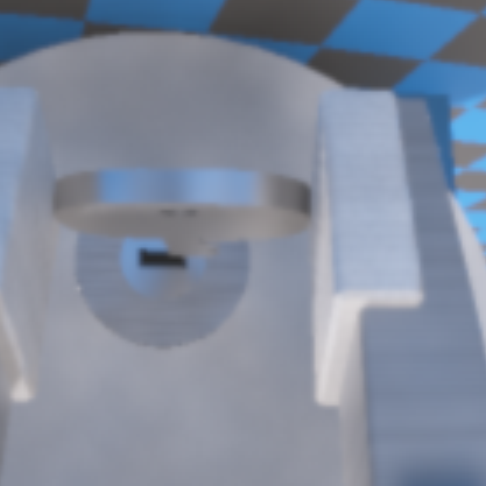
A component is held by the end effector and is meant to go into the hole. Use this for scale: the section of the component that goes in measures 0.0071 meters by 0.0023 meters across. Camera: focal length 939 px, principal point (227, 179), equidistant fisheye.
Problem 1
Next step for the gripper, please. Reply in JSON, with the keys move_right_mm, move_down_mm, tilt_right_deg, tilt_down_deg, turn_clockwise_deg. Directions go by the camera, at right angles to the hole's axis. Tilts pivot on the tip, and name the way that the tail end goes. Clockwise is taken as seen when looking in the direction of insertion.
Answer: {"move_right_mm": -4.4, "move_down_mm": 0.0, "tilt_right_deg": 7, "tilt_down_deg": -4, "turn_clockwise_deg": 0}
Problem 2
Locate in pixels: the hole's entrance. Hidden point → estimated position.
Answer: (162, 258)
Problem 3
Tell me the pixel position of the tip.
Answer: (195, 249)
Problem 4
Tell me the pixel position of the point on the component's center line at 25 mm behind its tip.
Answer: (188, 225)
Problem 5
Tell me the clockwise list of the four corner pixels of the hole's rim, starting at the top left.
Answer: (138, 248), (187, 250), (187, 268), (137, 266)
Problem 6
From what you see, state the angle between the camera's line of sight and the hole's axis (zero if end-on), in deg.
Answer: 11 degrees
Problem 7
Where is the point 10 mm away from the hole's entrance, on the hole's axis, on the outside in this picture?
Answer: (166, 246)
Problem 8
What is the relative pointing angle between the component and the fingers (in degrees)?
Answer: 60 degrees
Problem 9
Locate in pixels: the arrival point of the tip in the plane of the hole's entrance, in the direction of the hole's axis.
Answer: (190, 259)
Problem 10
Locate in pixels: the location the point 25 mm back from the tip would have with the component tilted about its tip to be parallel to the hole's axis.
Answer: (214, 209)
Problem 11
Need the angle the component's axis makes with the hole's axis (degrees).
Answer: 9 degrees
